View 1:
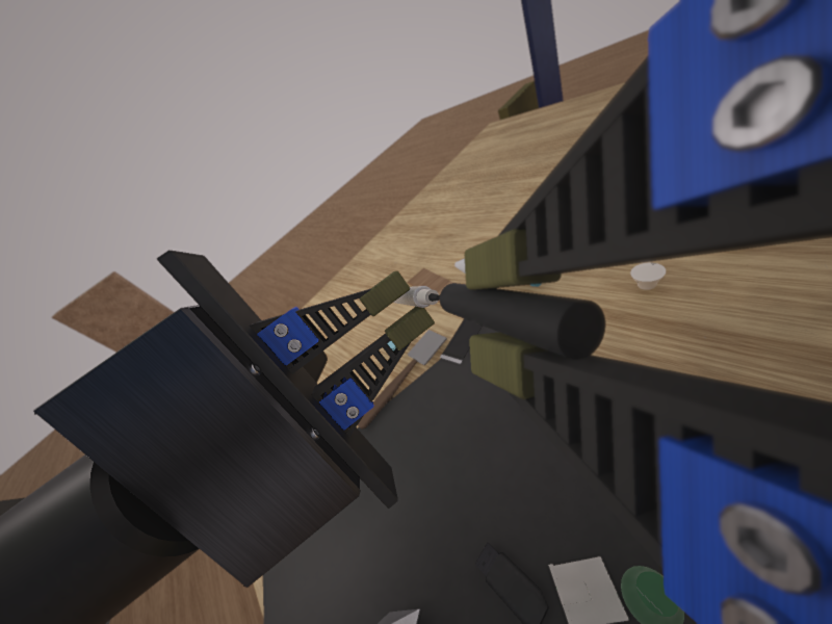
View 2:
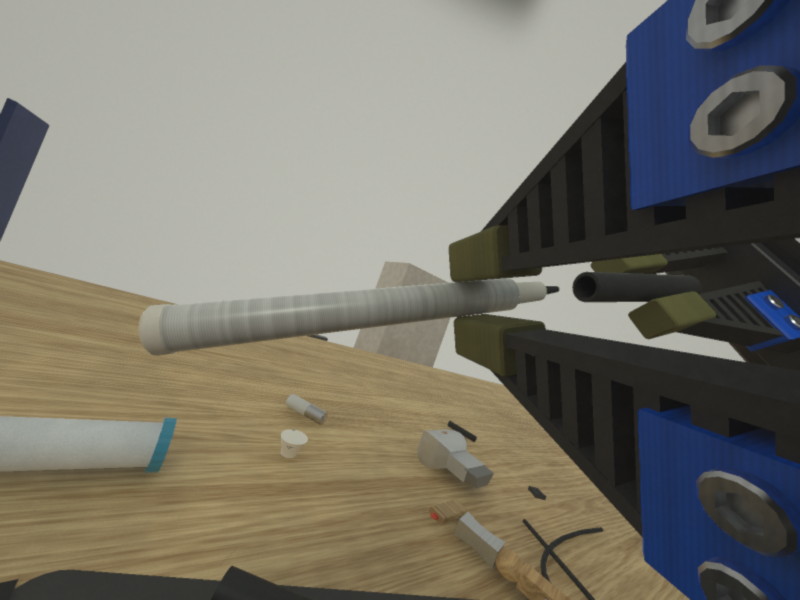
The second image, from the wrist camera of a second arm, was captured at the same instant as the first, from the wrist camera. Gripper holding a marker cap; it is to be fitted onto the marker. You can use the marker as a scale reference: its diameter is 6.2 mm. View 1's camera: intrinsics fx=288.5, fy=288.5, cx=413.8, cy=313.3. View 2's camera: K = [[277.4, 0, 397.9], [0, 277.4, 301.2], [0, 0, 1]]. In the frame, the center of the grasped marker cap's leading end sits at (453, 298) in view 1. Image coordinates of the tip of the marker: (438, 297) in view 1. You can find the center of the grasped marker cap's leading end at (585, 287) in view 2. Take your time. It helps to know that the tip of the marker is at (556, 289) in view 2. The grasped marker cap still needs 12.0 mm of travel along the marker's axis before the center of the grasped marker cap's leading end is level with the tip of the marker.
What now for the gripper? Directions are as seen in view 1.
Swing the marker cap's tail end 5 deg up in the image and 2 deg towards the camera, pivoting on its leading end. Then push it straight on.
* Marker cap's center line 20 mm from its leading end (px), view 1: (487, 306)
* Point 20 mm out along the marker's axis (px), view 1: (463, 298)
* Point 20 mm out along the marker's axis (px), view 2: (604, 284)
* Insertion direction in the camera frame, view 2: [-0.94, 0.09, -0.32]
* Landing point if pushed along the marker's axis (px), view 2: (556, 290)
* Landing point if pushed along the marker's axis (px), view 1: (439, 297)
